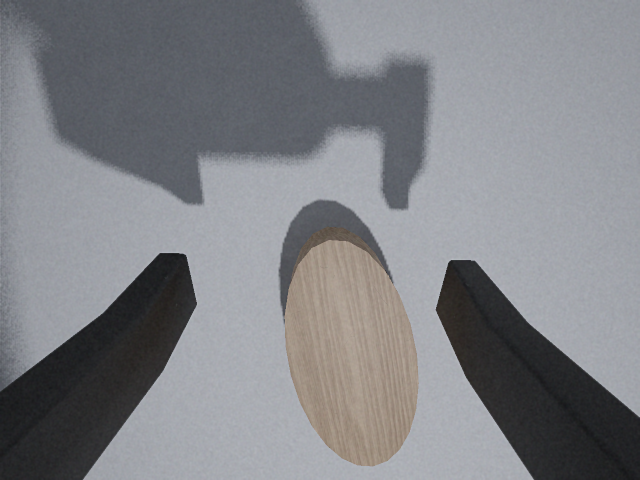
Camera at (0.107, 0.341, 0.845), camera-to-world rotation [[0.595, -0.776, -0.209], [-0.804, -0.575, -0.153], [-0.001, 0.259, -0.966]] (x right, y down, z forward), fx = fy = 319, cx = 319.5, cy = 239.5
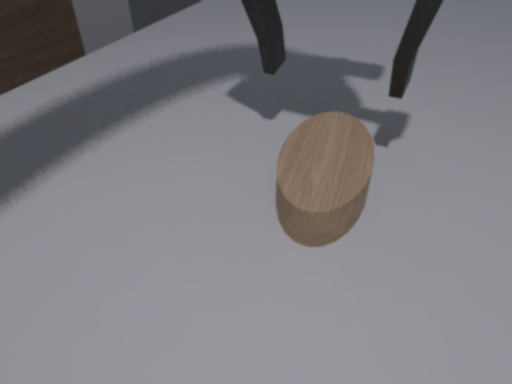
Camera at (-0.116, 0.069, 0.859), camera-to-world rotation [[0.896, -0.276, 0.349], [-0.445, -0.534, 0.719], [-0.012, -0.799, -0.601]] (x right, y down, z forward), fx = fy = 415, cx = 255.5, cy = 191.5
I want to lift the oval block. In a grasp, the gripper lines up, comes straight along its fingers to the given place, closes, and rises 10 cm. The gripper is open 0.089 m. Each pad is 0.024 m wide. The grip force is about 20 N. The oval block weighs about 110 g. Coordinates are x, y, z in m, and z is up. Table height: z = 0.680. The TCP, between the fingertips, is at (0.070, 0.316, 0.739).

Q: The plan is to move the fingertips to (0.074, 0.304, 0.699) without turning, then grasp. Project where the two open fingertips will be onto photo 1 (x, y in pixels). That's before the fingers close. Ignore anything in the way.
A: (249, 256) and (433, 260)

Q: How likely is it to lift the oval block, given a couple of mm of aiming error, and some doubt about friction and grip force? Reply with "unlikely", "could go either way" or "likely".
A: could go either way
